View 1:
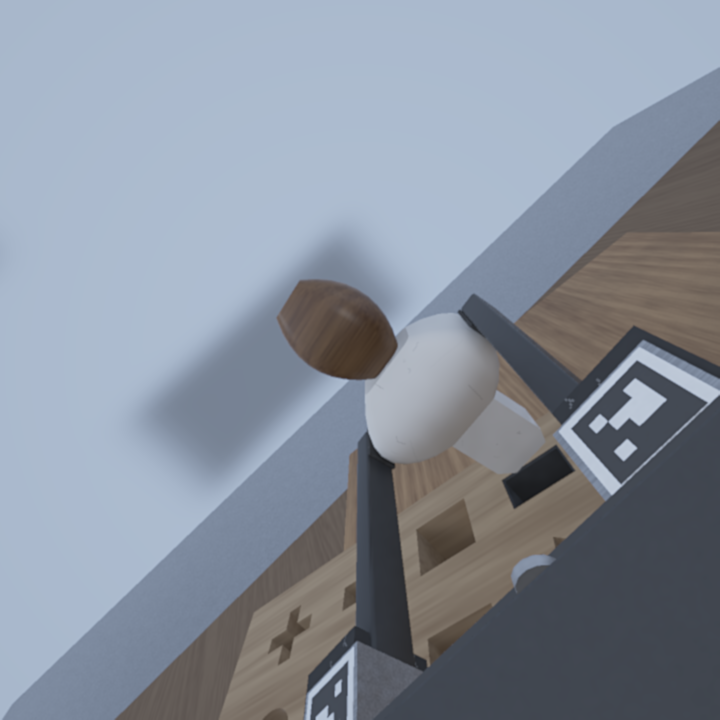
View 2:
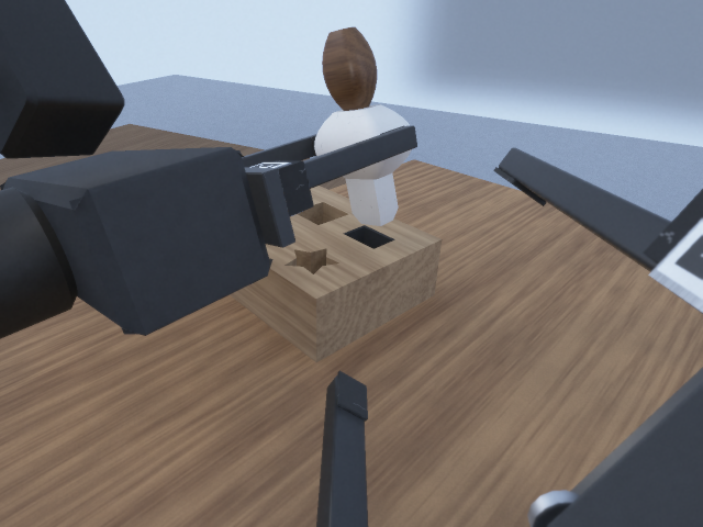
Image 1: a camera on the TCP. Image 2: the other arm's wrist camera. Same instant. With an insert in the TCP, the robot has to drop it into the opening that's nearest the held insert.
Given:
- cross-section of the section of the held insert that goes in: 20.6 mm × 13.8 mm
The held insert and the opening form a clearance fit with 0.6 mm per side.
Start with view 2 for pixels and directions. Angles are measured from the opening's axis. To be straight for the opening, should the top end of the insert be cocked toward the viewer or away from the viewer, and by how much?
Toward the viewer, 7°
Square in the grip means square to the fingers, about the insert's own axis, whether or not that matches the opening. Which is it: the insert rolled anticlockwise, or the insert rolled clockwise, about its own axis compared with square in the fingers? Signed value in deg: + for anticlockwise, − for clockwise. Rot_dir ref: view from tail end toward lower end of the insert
0
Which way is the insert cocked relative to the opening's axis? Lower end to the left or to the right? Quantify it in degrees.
13° right
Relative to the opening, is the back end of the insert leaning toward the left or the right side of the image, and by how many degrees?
Toward the left side, 13 degrees
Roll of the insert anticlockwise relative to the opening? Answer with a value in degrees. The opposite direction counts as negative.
1
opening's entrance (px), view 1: (535, 475)
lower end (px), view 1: (525, 449)
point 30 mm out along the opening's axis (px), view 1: (482, 415)
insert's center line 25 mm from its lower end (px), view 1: (468, 413)
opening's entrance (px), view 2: (368, 236)
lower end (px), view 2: (377, 222)
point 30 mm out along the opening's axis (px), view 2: (371, 183)
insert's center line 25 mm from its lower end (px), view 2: (368, 175)
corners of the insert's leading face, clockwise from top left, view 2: (361, 223), (373, 217), (393, 220), (380, 226)
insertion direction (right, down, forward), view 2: [-0.03, 0.87, 0.50]
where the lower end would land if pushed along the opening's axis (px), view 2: (376, 237)
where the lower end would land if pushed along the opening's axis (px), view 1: (540, 467)
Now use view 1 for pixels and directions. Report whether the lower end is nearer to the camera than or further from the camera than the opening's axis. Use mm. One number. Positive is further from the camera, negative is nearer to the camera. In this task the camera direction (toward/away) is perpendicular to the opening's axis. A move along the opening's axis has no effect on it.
2.0
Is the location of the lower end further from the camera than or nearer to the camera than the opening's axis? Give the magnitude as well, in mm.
2.0 mm further
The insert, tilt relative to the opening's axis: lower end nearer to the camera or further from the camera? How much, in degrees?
2° further
